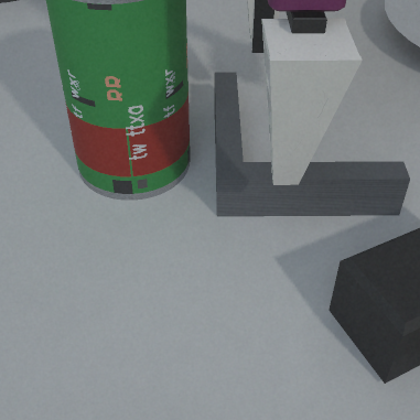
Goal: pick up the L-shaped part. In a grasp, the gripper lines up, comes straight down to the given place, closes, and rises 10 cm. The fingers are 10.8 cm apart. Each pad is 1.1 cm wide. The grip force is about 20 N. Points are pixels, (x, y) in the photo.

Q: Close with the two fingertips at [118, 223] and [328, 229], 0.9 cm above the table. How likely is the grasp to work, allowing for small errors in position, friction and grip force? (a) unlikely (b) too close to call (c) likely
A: a
